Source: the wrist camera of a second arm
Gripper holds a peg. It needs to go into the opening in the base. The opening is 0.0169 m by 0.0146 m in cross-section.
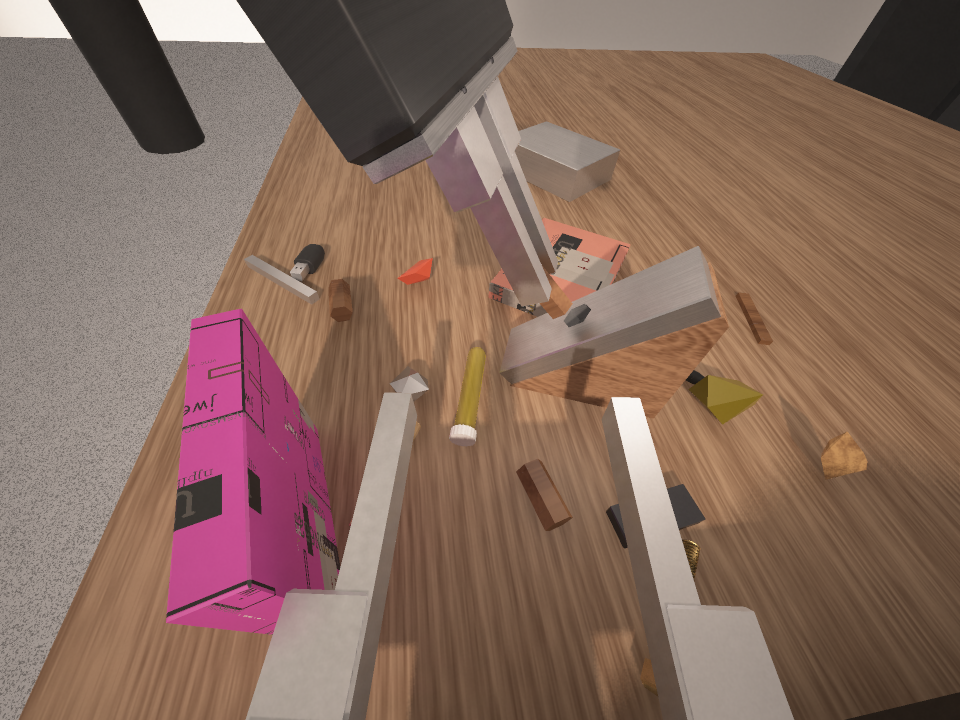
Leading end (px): (560, 308)
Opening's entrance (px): (577, 315)
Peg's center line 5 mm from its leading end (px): (555, 302)
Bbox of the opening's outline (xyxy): [564, 304, 590, 326]
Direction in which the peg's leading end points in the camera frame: [0.65, 0.60, 0.47]
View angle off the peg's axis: 59°
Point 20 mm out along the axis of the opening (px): (556, 289)
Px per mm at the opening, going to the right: 1.9
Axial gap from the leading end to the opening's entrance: 9.5 mm
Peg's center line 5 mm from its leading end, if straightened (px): (555, 302)
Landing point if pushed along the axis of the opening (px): (570, 320)
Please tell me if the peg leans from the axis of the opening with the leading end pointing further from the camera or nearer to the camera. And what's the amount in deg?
0°
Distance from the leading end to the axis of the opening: 4.3 mm
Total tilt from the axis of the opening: 0°
